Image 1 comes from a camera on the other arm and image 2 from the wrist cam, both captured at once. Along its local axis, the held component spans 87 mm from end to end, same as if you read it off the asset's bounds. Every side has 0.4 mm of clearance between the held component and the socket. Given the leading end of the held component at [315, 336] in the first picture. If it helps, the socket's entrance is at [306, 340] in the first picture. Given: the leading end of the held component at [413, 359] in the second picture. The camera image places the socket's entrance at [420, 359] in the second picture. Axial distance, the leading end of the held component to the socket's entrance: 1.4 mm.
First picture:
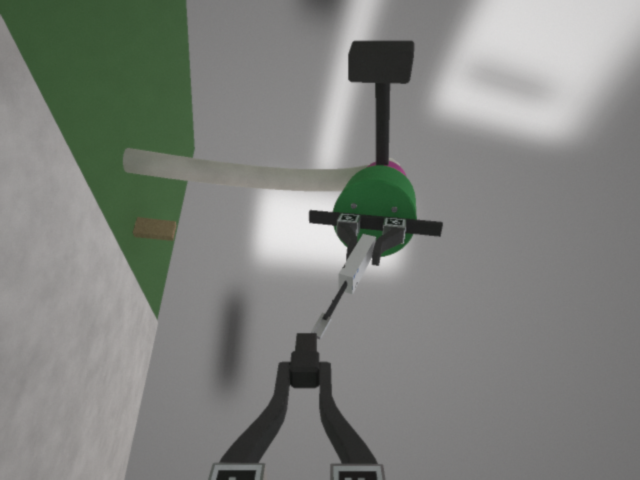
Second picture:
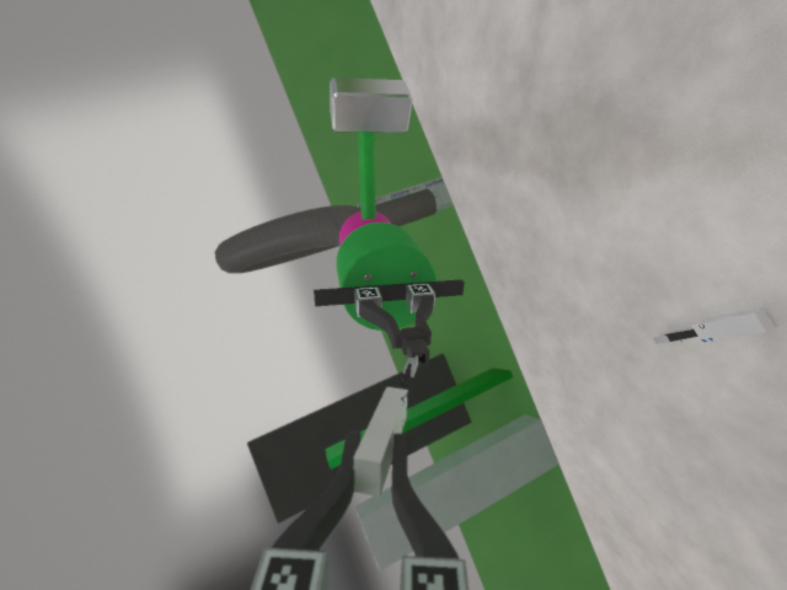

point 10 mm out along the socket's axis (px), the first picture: [307, 327]
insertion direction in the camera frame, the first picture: [-0.01, 0.44, -0.90]
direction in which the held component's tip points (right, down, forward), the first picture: [-0.43, 0.54, -0.73]
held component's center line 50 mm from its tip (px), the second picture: [392, 412]
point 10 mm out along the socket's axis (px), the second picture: [425, 370]
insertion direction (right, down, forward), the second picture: [-0.20, -0.46, 0.86]
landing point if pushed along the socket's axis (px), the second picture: [412, 358]
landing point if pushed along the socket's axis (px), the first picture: [315, 338]

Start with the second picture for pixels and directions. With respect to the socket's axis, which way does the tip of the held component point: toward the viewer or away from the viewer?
away

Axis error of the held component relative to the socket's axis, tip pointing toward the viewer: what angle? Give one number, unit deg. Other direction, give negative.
-19

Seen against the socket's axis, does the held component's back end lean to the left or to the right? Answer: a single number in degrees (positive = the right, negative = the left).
-19

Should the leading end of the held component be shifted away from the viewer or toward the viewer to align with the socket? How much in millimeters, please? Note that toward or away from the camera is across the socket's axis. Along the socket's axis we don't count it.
away, 3 mm

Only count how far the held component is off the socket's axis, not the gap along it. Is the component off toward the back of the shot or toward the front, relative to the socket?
Toward the front

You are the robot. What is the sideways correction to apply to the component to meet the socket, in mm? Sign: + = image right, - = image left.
+4 mm

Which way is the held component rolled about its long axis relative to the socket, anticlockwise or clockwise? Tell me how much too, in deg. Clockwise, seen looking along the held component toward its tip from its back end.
Hard to tell from this view: probably between 16 degrees clockwise and 13 degrees anticlockwise. A closer look or another angle would help.
